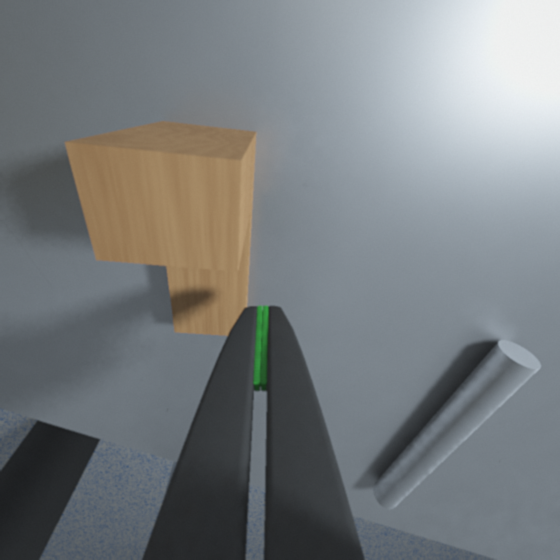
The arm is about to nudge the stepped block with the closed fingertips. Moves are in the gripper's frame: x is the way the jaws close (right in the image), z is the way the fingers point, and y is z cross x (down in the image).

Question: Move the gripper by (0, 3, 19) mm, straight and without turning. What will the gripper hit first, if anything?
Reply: Nothing

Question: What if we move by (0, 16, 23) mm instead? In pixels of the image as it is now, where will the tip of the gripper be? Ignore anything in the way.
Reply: (265, 298)

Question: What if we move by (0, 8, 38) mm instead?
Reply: (265, 268)

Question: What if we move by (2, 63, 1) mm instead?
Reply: (271, 382)
